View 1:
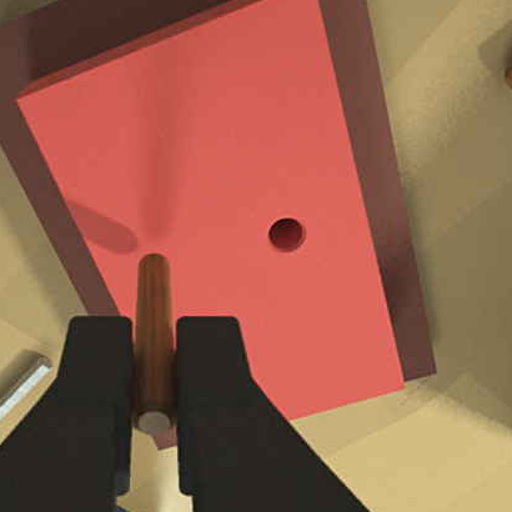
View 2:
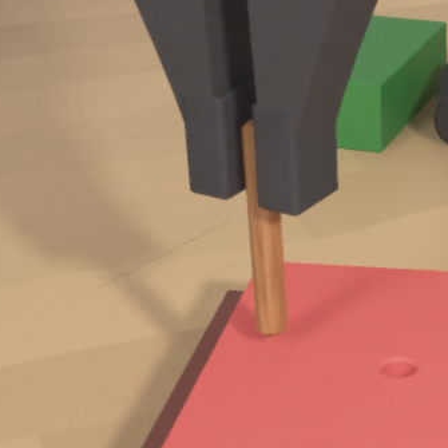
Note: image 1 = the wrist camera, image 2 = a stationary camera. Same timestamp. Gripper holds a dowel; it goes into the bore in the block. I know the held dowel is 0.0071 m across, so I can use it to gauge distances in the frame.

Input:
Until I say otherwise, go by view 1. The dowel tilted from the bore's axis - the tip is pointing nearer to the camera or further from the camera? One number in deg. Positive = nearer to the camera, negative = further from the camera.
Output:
0
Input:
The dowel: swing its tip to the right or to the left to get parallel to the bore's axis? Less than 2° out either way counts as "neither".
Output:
neither
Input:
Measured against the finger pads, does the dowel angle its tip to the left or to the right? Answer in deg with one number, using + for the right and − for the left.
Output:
0
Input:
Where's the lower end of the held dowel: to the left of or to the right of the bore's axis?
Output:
Left
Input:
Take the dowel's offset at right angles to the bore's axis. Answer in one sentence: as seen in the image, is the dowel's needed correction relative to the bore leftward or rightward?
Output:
Its needed correction is rightward.
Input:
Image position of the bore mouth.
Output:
(286, 234)
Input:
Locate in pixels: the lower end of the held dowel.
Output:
(154, 264)
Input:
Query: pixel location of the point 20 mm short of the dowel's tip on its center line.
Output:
(154, 313)
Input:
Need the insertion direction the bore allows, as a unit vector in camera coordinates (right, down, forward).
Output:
[0.00, -0.48, 0.88]
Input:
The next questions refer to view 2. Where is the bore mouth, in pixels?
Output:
(398, 367)
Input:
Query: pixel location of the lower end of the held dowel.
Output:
(272, 331)
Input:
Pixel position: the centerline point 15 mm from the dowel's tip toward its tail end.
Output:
(268, 272)
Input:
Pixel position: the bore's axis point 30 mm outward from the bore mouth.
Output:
(396, 245)
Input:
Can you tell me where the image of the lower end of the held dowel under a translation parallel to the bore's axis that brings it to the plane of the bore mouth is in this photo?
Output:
(273, 347)
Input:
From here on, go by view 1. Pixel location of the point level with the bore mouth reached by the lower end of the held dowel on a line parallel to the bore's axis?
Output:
(154, 256)
